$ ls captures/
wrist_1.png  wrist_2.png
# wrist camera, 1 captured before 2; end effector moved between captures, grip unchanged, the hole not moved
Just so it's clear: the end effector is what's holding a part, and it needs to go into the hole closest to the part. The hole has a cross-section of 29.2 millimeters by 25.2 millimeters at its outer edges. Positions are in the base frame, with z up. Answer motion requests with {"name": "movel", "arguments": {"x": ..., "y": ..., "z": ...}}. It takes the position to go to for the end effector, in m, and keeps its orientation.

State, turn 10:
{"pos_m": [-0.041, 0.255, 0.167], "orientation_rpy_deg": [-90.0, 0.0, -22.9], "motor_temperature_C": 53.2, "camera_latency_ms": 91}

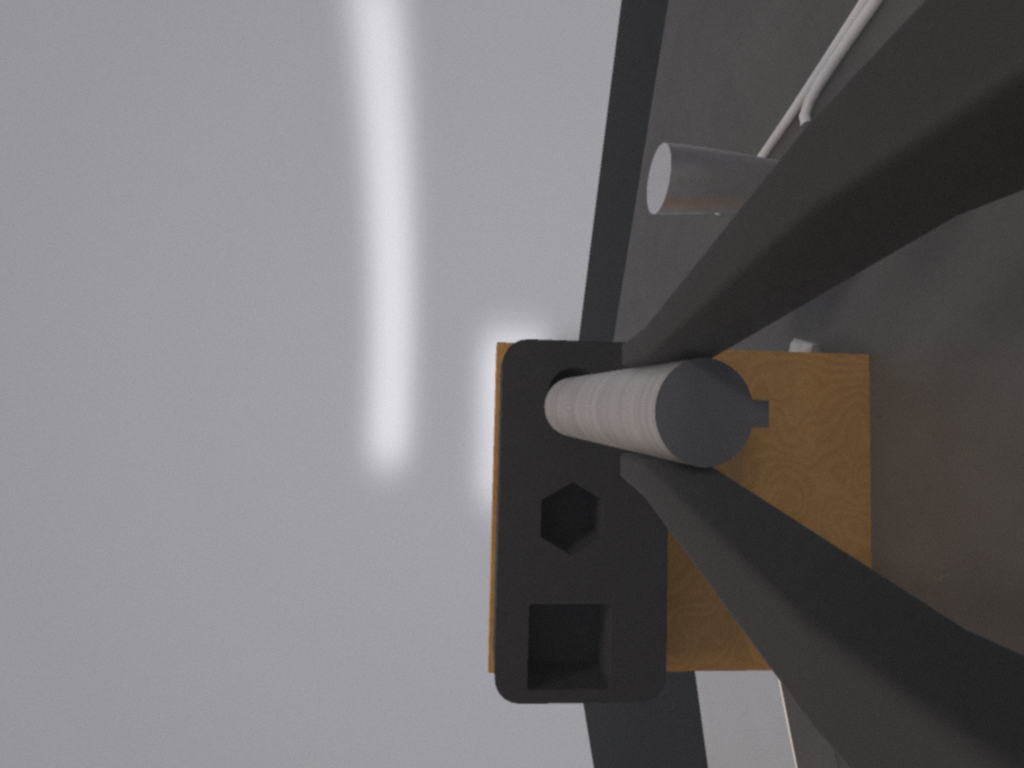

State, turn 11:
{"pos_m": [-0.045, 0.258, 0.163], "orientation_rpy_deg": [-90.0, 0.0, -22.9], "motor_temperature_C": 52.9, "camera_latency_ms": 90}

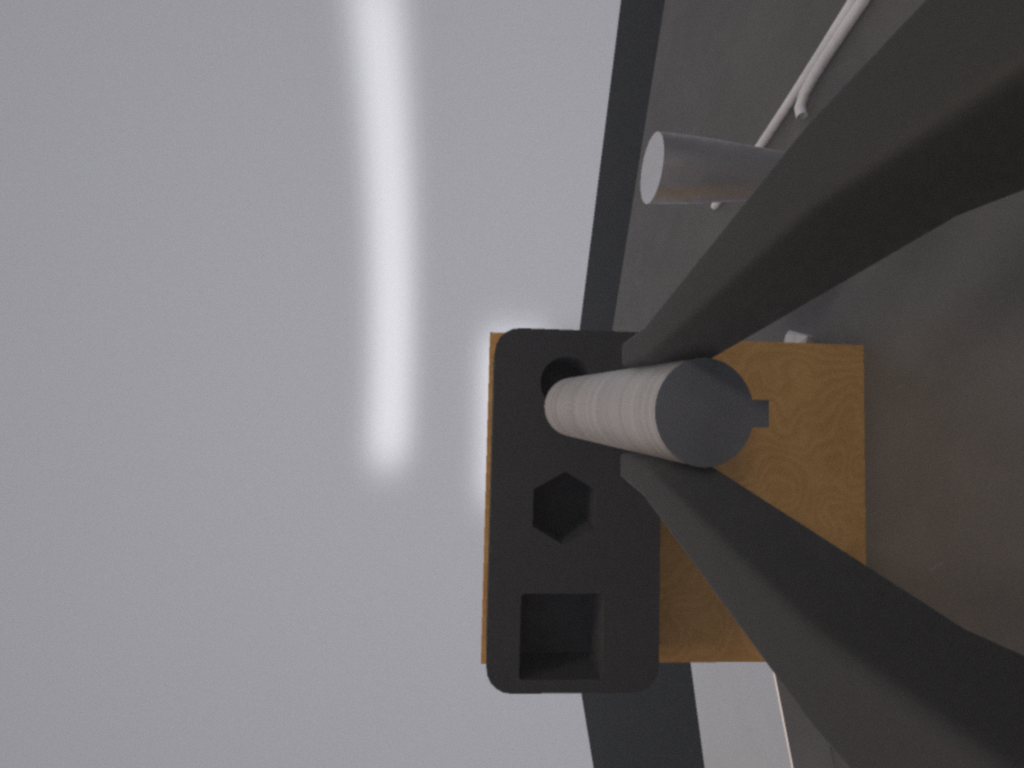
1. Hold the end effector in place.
{"name": "movel", "arguments": {"x": -0.045, "y": 0.258, "z": 0.163}}
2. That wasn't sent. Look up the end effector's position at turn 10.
[-0.041, 0.255, 0.167]
